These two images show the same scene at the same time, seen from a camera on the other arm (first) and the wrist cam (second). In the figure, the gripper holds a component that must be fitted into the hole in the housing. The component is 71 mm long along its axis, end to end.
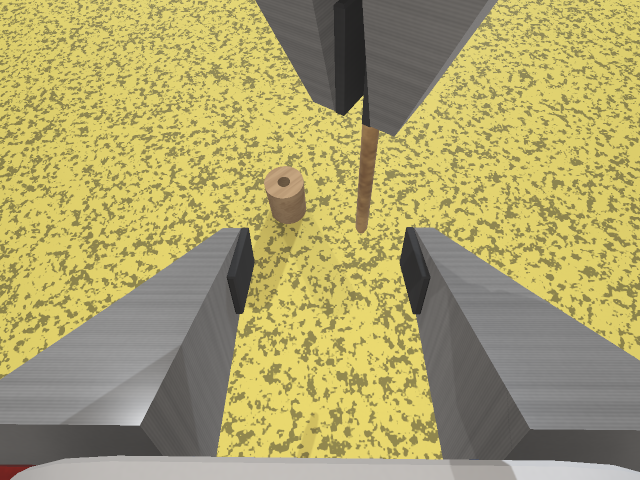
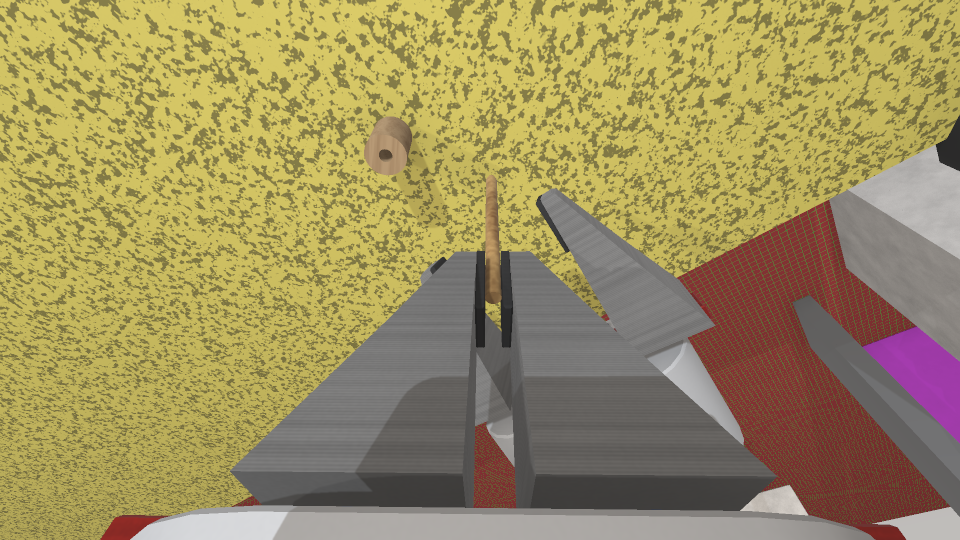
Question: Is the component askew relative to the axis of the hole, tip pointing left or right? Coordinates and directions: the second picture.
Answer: right
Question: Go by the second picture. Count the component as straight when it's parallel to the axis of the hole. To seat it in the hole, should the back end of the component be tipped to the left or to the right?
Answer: right
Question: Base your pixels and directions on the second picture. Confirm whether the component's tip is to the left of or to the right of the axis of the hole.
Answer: right
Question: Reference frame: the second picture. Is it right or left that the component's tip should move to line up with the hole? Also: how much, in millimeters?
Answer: 43.5 mm left
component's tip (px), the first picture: [361, 230]
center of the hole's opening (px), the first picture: [283, 181]
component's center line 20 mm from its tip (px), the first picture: [364, 198]
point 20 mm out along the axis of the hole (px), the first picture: [278, 150]
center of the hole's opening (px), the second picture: [385, 155]
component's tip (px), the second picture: [491, 178]
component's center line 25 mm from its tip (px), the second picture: [491, 209]
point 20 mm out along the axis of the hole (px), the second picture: [377, 177]
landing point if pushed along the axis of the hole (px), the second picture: [489, 167]
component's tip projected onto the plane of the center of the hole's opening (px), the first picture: [358, 242]
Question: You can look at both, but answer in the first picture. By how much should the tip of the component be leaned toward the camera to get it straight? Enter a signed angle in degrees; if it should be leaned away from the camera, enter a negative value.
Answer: -2.3°
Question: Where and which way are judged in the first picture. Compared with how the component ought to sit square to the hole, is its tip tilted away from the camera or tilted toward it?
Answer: Toward it
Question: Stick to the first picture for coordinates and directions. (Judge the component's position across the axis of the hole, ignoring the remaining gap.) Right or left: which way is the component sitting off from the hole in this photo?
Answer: right
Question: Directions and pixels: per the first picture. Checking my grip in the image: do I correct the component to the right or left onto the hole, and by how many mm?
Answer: Left, 30.4 mm
